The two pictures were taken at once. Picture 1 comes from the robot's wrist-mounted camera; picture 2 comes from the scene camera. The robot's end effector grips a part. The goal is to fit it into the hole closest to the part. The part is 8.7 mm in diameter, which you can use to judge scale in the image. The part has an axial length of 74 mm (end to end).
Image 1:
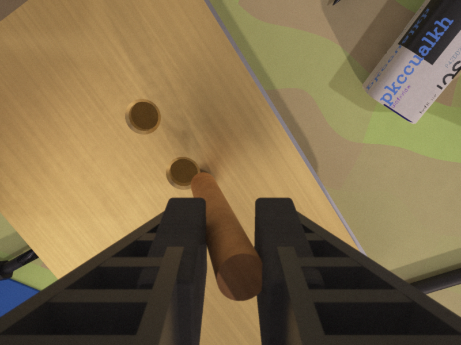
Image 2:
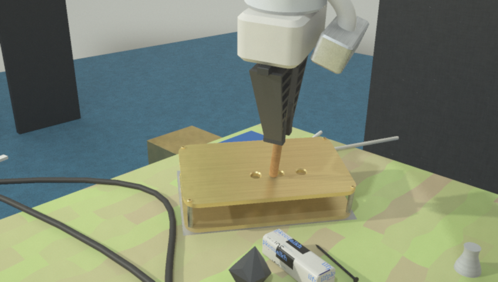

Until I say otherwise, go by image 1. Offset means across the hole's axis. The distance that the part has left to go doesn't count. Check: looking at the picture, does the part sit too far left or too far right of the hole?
Too far right
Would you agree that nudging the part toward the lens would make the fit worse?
No
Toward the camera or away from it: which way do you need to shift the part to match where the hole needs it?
Toward
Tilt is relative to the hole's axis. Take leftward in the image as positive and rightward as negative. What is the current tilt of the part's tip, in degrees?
7°
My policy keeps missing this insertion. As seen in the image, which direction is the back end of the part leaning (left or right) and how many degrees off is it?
Right, 7 degrees
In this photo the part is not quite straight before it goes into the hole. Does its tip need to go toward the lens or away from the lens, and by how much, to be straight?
Toward the lens, 8°
